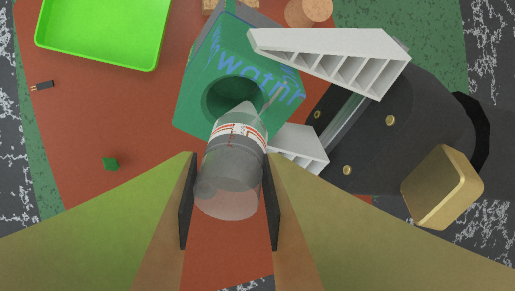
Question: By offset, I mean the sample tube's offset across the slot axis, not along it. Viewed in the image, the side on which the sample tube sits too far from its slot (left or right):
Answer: Right
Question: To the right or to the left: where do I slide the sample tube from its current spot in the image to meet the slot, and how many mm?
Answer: To the left, 4 mm
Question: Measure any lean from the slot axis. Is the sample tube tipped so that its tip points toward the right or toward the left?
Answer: Its tip points toward the right.
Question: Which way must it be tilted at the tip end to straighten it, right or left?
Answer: left
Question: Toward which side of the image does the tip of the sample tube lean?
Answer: Right
